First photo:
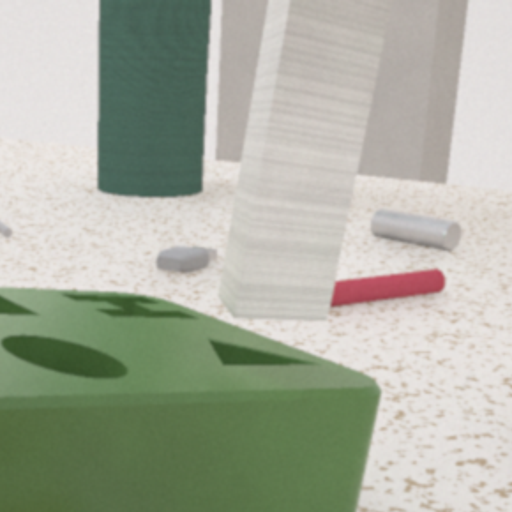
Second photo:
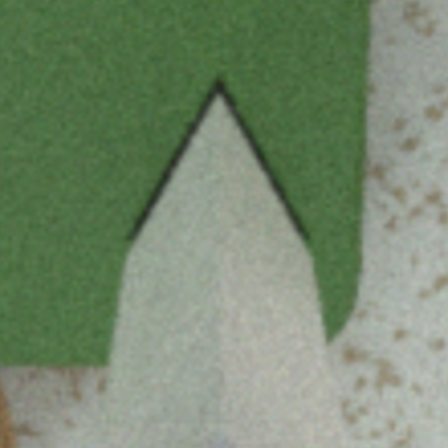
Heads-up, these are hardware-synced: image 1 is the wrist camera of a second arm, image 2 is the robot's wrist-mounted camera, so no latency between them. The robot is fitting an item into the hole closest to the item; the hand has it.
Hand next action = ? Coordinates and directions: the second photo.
It's lined up and straight, so slide it straight in.

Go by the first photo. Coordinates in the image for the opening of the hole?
(251, 355)

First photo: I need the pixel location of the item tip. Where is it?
(259, 312)

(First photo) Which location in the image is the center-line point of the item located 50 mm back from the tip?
(310, 33)

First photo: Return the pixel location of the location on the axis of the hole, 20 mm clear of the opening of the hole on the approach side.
(269, 251)

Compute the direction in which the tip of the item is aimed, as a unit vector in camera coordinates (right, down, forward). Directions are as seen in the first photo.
[-0.15, 0.95, 0.27]

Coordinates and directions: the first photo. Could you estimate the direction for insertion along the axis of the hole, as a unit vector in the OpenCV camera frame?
[-0.14, 0.95, 0.27]

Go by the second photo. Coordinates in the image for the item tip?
(218, 205)

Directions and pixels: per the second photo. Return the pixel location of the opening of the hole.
(218, 187)

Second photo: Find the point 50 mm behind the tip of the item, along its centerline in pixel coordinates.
(219, 332)

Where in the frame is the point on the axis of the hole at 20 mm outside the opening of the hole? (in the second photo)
(218, 226)

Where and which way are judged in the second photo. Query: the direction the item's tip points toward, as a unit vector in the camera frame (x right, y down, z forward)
[0.00, -0.46, 0.89]

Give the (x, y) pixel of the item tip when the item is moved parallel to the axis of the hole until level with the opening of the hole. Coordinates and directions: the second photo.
(218, 189)

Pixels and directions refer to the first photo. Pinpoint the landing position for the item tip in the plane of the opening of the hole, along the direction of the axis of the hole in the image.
(251, 355)

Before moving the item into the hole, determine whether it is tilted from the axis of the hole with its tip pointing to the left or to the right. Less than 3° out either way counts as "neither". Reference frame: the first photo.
neither
